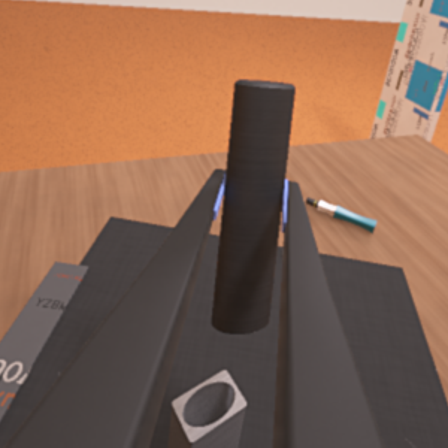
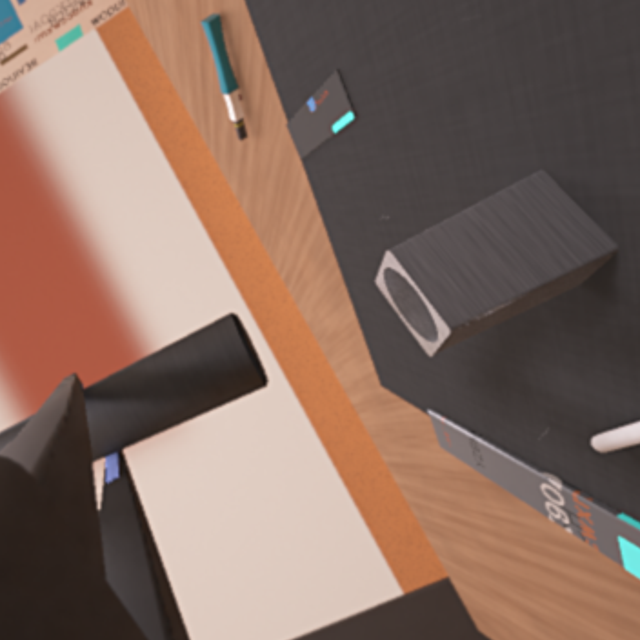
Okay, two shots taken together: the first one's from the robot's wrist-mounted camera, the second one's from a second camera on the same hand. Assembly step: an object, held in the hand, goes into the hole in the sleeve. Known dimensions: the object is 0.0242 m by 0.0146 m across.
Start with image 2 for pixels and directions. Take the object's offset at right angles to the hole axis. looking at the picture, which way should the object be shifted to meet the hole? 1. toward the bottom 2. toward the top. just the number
1

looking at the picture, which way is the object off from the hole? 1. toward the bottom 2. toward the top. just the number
2

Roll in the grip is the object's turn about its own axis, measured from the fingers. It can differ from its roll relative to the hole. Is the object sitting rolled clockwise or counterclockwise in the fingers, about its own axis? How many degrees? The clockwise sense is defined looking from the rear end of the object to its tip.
Counterclockwise, 19°

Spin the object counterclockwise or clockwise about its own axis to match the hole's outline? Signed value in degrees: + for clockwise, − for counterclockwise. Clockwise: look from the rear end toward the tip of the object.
-22

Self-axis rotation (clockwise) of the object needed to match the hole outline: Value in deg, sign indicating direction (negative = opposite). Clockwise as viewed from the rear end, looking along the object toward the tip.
-22

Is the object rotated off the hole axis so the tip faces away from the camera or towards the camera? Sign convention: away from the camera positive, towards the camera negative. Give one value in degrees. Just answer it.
-14

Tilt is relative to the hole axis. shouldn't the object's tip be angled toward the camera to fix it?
no

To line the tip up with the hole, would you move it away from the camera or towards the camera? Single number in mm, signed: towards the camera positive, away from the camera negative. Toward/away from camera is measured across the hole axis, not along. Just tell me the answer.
3.3

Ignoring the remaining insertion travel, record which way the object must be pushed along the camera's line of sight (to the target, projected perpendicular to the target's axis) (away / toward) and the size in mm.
Toward, 3.3 mm
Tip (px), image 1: [240, 323]
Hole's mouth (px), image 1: [209, 403]
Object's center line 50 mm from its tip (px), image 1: [252, 205]
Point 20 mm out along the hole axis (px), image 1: [214, 371]
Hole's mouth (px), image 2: [409, 304]
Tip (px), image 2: [252, 347]
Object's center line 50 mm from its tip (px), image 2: [110, 415]
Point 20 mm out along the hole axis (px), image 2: [338, 339]
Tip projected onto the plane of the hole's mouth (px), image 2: [389, 277]
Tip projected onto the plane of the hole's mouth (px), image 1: [228, 390]
